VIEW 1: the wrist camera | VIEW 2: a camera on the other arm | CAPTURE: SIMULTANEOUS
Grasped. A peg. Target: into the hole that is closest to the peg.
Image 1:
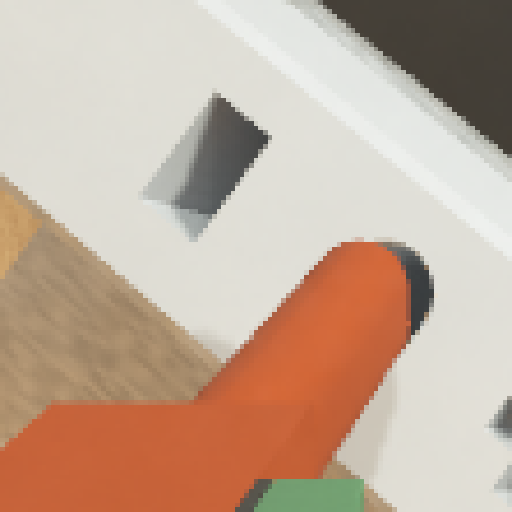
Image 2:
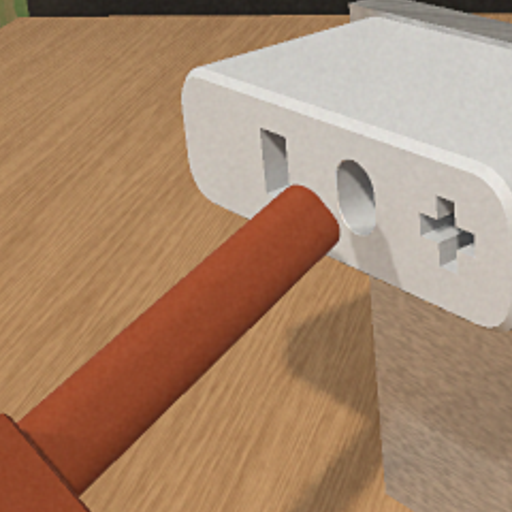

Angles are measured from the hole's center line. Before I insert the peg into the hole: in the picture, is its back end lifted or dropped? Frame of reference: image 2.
Dropped
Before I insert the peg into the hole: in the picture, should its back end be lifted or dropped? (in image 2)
Lifted
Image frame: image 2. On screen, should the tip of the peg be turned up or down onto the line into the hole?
down
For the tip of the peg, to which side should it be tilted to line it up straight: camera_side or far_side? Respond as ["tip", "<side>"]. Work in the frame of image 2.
["tip", "camera_side"]
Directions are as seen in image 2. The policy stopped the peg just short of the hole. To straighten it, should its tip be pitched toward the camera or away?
Its tip should be pitched toward the camera.
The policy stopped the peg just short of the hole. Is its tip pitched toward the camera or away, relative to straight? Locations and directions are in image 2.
Its tip is pitched away from the camera.
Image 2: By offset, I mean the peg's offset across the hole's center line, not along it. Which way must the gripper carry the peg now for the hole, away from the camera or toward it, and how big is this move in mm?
Away from the camera, 3 mm.
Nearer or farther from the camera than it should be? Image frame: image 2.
nearer
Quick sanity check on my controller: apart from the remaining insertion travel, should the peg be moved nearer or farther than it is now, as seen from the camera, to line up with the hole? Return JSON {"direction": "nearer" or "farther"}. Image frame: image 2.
{"direction": "farther"}
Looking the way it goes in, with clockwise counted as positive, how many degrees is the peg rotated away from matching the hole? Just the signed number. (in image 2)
-37.0
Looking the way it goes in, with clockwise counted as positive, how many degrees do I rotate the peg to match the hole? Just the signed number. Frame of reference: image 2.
+37.0
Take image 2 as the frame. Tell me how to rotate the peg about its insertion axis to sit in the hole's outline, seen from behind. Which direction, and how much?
Clockwise, 37.0 degrees
